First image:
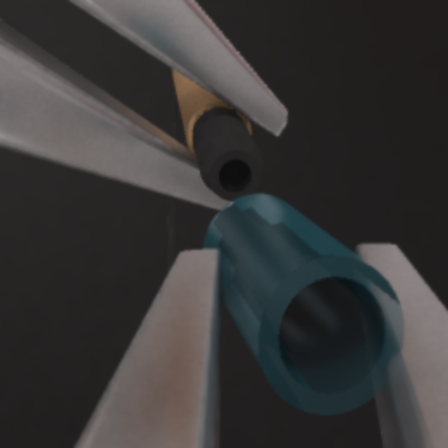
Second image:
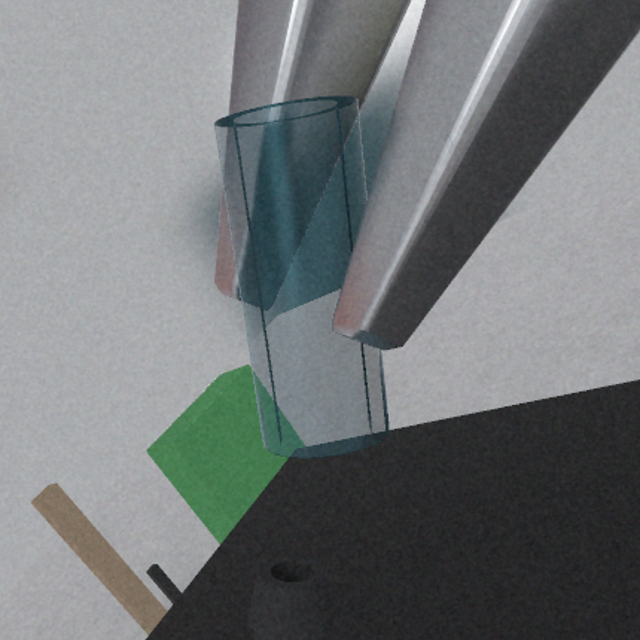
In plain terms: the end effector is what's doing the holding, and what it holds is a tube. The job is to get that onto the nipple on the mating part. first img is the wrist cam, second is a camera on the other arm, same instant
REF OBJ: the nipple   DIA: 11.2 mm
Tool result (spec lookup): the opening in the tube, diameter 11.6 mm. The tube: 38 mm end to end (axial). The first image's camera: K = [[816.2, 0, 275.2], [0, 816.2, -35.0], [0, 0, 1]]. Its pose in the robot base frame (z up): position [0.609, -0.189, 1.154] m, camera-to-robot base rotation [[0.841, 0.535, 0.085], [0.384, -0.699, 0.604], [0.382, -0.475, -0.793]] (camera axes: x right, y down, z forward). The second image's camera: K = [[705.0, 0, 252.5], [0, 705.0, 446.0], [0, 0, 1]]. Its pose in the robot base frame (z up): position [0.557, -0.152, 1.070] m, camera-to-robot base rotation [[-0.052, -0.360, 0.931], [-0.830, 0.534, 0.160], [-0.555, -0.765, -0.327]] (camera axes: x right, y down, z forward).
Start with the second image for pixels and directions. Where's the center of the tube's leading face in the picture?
(326, 437)

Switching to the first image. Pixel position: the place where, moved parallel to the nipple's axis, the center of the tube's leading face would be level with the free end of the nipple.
(242, 211)

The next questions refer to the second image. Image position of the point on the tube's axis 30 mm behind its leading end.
(294, 187)

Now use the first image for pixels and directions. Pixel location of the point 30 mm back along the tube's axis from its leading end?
(311, 311)

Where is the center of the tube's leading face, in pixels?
(255, 248)

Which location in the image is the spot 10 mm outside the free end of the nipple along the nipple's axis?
(242, 194)

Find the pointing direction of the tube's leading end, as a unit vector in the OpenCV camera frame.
[-0.24, 0.10, 0.97]

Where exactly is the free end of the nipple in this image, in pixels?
(235, 176)

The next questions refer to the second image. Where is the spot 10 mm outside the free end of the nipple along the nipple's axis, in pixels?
(293, 498)

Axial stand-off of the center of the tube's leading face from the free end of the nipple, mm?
16.4 mm

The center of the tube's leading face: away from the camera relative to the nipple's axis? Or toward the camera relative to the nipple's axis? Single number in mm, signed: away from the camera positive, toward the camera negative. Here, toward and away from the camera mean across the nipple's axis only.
4.9

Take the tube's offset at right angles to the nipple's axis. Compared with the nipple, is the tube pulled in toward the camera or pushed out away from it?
Pushed out

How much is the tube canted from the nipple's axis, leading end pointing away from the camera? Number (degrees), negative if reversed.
1

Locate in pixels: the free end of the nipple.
(292, 571)

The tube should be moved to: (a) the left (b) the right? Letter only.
a

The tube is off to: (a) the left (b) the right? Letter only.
b

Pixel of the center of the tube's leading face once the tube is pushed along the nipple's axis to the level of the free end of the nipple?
(322, 555)

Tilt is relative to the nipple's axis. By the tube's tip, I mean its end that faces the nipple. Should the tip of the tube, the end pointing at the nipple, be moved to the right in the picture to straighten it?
No

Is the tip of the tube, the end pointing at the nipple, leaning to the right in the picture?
Yes
